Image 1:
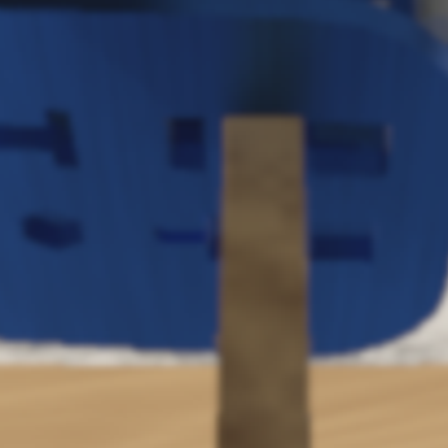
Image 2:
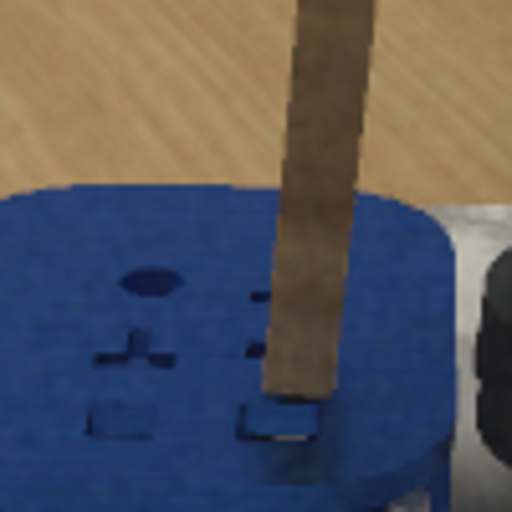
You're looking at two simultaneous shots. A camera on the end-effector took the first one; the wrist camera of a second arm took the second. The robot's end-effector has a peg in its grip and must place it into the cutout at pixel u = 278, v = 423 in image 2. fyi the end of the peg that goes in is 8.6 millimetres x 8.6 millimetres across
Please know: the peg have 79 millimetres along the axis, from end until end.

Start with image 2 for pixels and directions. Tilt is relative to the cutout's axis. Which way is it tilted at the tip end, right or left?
left

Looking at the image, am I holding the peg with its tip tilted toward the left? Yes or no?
Yes

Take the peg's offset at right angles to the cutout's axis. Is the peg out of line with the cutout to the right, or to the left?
right

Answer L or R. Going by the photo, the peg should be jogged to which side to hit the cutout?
L

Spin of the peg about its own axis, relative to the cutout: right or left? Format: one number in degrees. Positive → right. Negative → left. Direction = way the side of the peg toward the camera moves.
0

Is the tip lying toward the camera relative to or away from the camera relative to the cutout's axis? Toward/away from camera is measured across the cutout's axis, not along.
Away

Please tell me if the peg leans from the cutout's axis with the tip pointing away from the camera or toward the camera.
Away

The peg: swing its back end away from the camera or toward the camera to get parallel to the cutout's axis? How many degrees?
3° away
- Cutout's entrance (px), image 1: (347, 150)
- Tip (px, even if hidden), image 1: (263, 140)
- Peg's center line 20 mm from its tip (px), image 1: (263, 278)
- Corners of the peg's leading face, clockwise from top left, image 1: (230, 117), (296, 117), (295, 163), (231, 163)
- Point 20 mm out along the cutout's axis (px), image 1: (344, 295)
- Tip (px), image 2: (298, 379)
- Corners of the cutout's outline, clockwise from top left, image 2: (239, 402), (321, 404), (318, 444), (234, 442)
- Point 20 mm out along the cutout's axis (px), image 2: (278, 267)
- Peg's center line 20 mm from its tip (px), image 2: (313, 232)
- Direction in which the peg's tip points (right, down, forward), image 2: [-0.05, 0.78, 0.63]
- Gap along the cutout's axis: 1 mm
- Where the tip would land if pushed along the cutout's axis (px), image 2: (298, 384)
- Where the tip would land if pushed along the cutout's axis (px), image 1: (263, 136)
